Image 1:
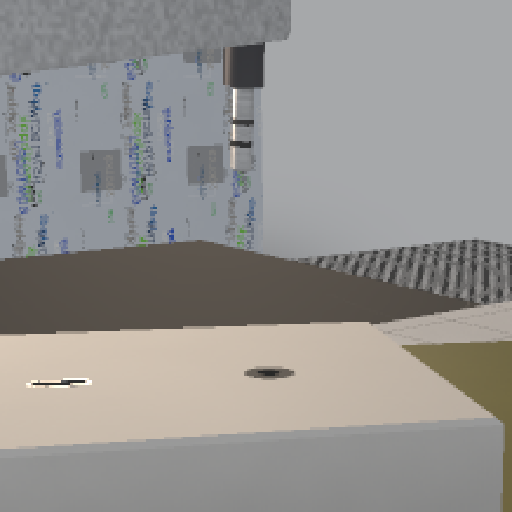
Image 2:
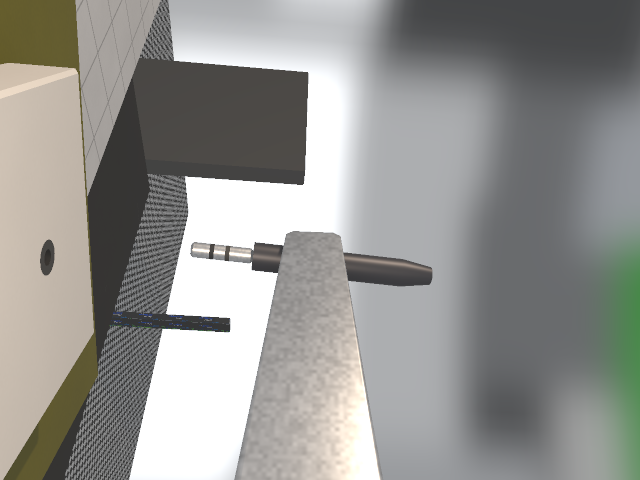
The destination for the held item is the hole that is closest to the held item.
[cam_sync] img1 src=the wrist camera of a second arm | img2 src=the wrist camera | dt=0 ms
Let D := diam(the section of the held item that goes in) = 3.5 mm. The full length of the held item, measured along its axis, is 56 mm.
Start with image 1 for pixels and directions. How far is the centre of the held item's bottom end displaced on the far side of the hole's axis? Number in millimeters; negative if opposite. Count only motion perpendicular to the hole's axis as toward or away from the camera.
+5.0
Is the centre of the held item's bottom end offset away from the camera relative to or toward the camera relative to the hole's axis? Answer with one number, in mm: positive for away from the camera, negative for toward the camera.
+5.0
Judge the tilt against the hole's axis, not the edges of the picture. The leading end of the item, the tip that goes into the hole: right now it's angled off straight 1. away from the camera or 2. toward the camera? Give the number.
1
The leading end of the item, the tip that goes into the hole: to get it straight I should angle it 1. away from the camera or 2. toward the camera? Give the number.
2
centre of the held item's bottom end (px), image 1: (241, 171)
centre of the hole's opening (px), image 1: (269, 373)
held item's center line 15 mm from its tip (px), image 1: (243, 79)
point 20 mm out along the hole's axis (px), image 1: (267, 255)
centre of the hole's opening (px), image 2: (47, 257)
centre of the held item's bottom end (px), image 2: (191, 249)
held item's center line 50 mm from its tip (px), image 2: (405, 273)
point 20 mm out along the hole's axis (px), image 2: (135, 263)
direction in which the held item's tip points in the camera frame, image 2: [-0.99, -0.11, -0.12]
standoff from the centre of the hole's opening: 33.2 mm
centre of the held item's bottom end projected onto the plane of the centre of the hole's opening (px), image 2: (40, 239)
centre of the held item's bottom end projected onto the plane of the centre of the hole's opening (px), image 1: (244, 366)
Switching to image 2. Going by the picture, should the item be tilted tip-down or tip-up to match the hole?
tip-down
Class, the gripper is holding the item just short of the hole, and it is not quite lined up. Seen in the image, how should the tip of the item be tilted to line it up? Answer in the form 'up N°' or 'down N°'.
down 3°
